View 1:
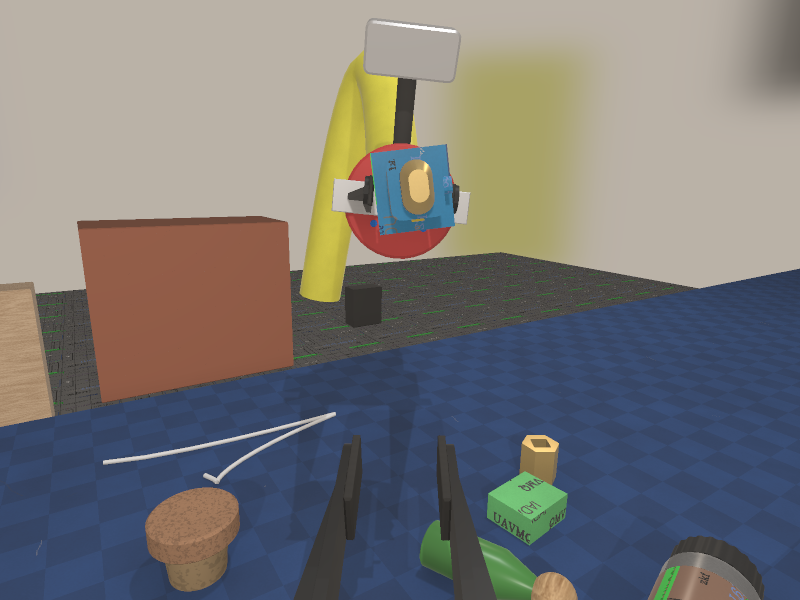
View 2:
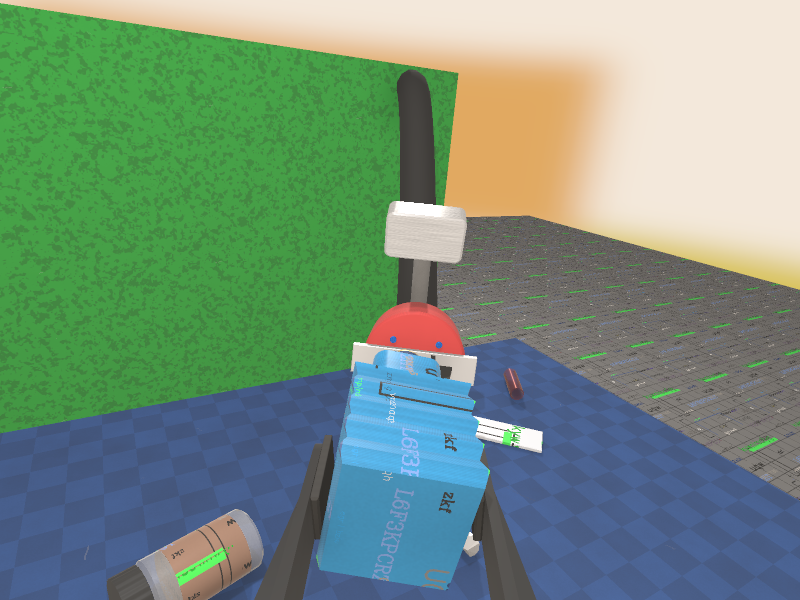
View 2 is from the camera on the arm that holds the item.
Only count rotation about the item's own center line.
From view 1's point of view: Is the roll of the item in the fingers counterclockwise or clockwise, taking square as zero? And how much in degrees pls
counterclockwise, 12°
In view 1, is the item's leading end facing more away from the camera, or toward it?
toward
